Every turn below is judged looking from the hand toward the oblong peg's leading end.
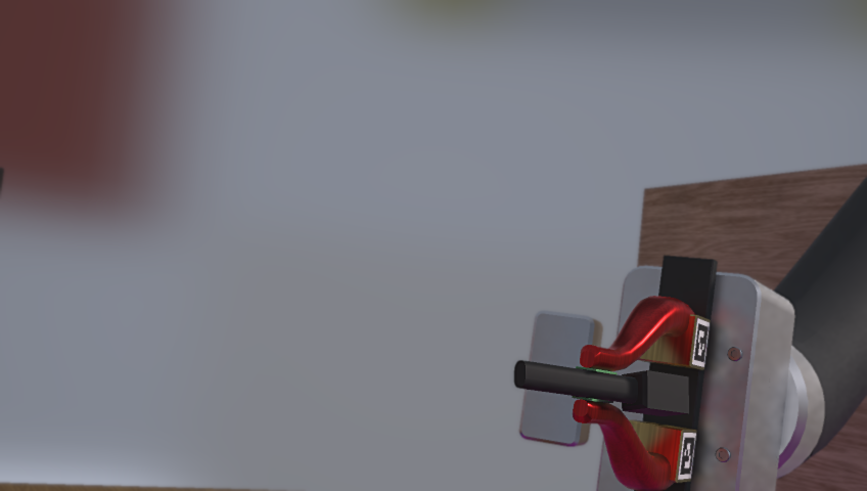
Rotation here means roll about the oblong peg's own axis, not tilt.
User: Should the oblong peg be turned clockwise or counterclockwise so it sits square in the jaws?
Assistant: Counterclockwise
